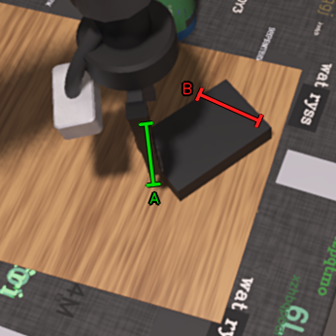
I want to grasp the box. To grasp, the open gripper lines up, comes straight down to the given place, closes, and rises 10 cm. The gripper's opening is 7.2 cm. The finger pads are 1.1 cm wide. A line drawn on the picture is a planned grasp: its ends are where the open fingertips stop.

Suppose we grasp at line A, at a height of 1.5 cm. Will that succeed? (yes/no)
no
